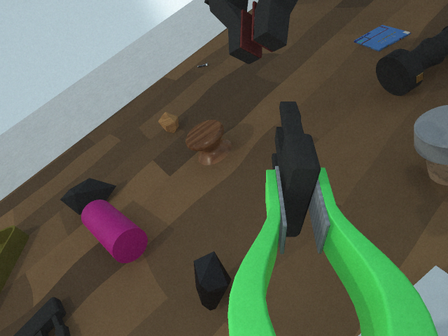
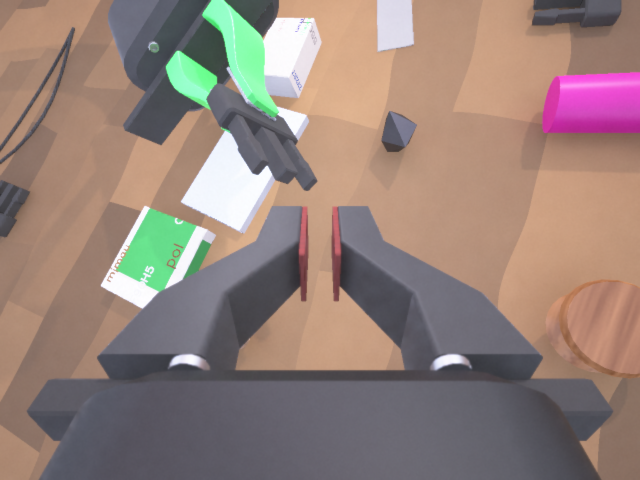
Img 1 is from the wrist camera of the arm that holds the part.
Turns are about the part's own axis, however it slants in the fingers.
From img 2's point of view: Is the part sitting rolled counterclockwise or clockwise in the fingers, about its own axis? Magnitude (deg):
5° counterclockwise
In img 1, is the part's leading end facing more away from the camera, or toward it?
Away
